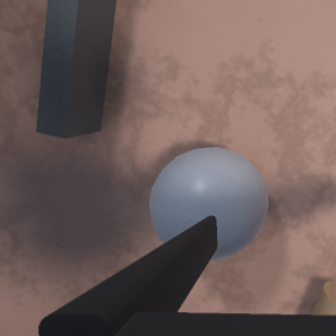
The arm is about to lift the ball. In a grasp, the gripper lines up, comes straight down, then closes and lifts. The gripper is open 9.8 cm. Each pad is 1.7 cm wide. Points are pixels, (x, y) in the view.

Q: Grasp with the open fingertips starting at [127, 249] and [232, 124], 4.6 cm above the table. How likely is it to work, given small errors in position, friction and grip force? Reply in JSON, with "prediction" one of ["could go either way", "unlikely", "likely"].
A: {"prediction": "could go either way"}
